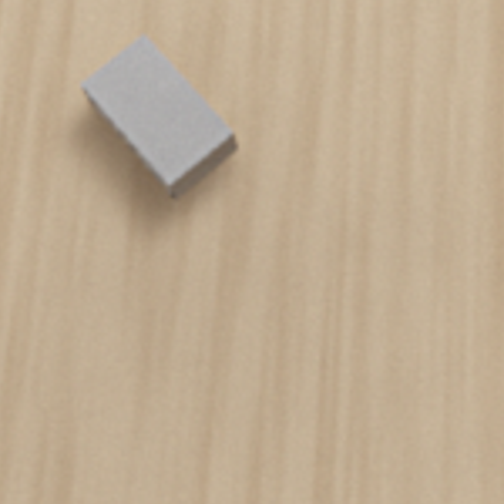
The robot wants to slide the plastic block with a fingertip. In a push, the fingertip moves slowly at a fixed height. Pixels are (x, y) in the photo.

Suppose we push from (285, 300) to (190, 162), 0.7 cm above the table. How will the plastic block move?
It slides along with almost no turn.
